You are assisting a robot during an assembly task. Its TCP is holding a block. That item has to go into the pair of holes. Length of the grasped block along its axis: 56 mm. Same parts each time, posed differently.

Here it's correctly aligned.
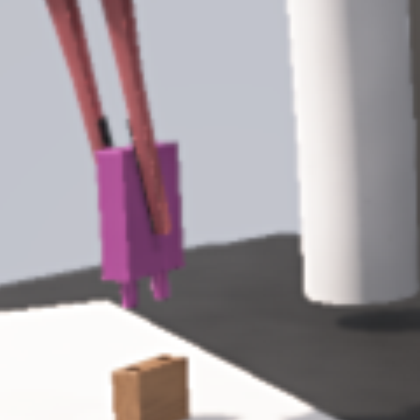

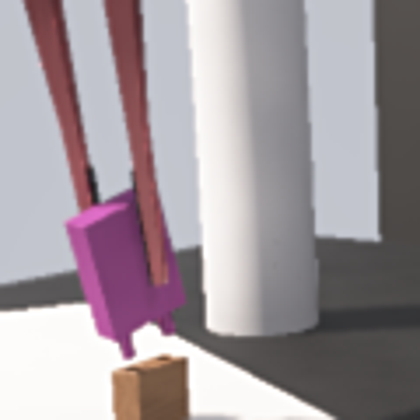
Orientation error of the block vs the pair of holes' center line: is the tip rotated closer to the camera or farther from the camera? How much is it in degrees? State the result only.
farther, 15°
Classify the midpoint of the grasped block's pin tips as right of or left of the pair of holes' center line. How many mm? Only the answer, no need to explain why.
right, 0.2 mm
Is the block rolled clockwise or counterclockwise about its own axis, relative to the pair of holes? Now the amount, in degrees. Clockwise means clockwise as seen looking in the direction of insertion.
clockwise, 16°
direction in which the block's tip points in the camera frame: [0.22, 0.87, 0.45]

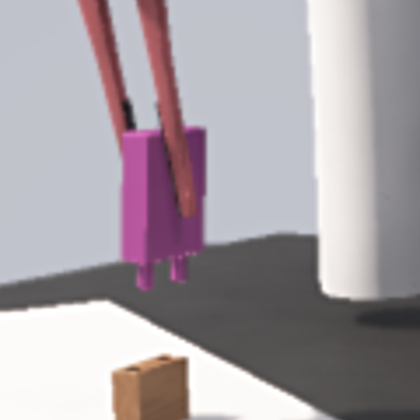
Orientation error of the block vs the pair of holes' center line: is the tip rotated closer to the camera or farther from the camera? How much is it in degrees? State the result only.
farther, 3°
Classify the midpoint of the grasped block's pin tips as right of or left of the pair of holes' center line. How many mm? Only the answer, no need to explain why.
right, 6.2 mm
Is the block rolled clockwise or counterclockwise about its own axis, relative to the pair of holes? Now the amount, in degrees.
clockwise, 4°
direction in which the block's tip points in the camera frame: [-0.03, 0.97, 0.25]

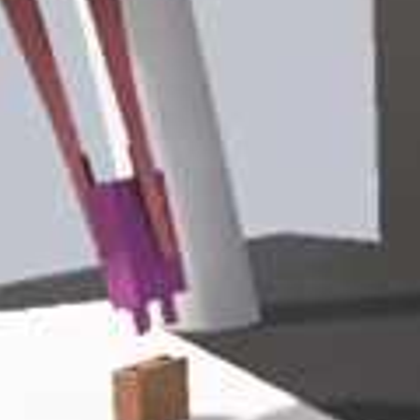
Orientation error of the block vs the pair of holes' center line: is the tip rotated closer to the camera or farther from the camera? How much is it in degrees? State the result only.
closer, 6°
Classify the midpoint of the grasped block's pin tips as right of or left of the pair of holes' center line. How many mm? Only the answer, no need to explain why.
right, 3.6 mm
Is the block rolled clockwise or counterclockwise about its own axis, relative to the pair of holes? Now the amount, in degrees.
counterclockwise, 4°
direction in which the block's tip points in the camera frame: [0.21, 0.97, 0.11]

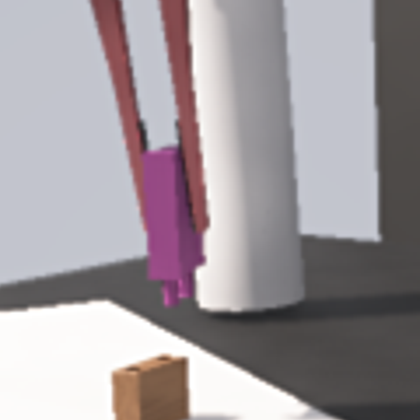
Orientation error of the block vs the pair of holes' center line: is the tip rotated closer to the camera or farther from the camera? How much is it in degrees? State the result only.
0°
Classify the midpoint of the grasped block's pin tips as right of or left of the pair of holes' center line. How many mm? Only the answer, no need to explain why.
right, 12.1 mm
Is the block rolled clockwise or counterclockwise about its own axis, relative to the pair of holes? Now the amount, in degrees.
counterclockwise, 19°
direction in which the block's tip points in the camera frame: [0.05, 0.98, 0.20]
